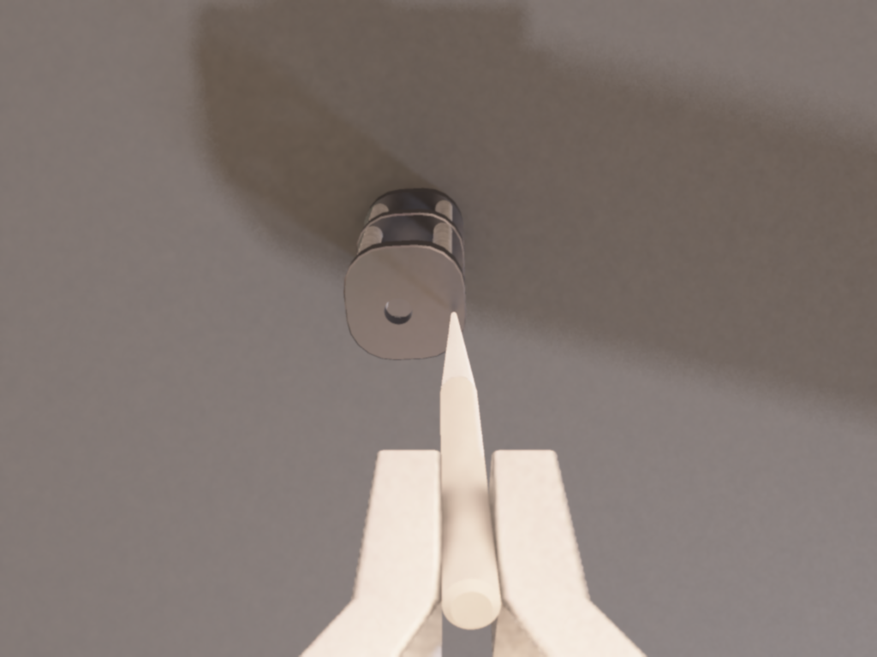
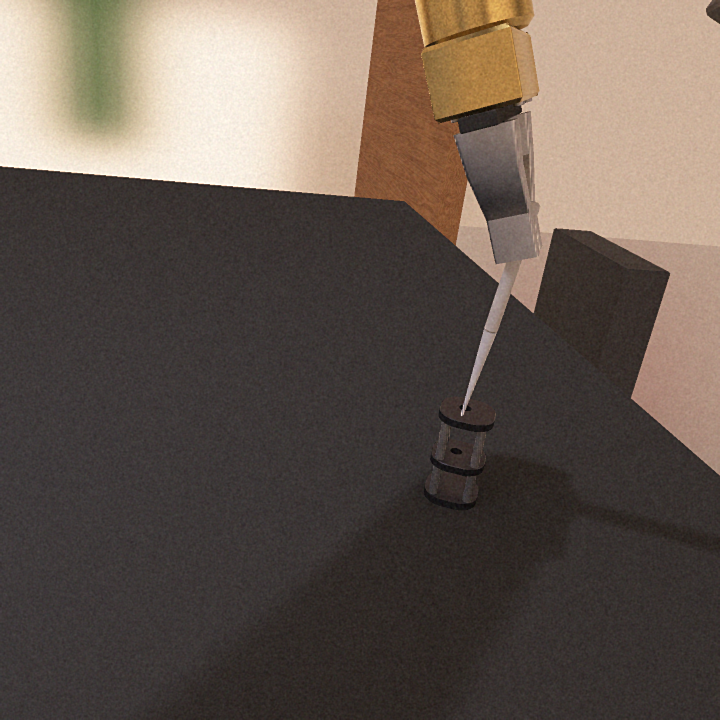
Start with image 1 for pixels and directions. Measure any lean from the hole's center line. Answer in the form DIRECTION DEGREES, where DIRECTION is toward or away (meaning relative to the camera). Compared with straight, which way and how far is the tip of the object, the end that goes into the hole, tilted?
away 6
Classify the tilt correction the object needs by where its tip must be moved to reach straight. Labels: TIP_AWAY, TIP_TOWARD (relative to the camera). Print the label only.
TIP_TOWARD
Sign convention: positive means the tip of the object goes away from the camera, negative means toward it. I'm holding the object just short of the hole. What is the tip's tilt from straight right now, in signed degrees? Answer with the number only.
6
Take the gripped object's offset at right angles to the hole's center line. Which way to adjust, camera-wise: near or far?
Far.
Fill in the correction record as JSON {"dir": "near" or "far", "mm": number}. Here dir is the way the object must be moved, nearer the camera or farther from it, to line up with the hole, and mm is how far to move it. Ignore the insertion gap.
{"dir": "far", "mm": 1.2}
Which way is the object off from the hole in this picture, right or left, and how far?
Right, 13.8 mm
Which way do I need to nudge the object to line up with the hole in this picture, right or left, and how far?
Left, 13.8 mm
